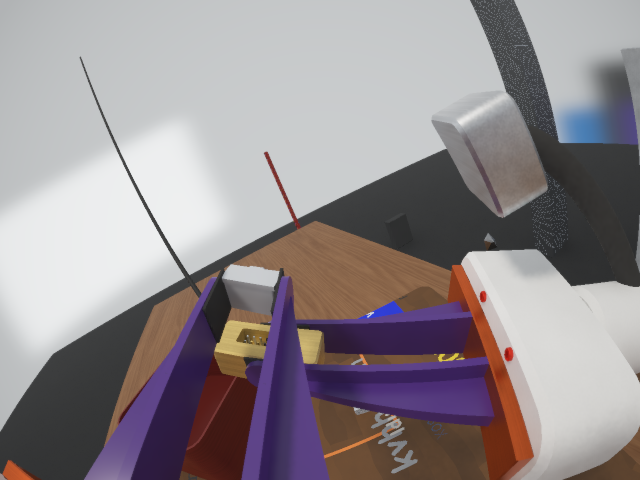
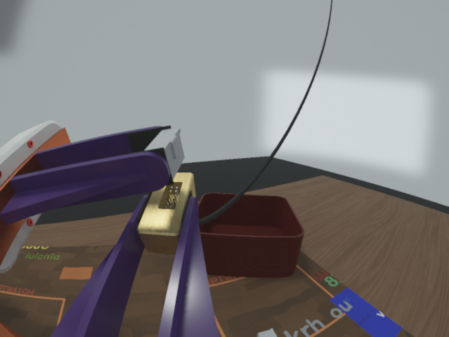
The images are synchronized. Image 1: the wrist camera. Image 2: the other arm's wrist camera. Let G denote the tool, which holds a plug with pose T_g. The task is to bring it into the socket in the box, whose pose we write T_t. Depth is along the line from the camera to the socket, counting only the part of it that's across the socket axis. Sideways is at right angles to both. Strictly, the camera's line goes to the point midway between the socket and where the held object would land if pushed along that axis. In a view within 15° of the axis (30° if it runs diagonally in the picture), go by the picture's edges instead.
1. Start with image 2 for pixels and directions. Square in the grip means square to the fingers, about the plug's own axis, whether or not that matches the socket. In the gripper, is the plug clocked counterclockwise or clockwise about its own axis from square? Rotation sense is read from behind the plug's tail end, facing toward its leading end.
clockwise
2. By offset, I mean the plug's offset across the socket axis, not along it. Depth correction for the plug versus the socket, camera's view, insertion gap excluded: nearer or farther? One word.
farther
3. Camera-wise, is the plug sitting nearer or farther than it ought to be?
nearer
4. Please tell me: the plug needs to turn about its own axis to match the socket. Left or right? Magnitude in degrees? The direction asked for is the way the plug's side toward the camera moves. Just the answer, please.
6 degrees right
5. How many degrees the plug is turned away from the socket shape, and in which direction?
6° clockwise
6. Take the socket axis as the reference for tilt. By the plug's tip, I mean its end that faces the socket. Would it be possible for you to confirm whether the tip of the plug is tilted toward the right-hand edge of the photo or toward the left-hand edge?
It is tilted toward the right-hand edge.
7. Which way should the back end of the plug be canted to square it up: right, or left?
It should be canted right.
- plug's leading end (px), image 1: (258, 305)
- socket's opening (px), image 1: (261, 337)
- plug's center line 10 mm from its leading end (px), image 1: (253, 286)
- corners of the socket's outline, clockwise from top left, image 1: (242, 327), (288, 333), (283, 348), (235, 341)
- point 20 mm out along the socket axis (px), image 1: (253, 301)
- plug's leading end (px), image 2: (170, 169)
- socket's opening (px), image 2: (170, 194)
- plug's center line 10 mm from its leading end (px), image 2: (165, 150)
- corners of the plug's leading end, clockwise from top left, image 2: (169, 157), (185, 157), (172, 183), (154, 183)
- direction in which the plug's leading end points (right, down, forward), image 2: [0.09, 0.82, 0.56]
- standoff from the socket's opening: 15.7 mm
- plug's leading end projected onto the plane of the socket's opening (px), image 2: (175, 194)
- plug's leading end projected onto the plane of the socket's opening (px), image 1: (263, 333)
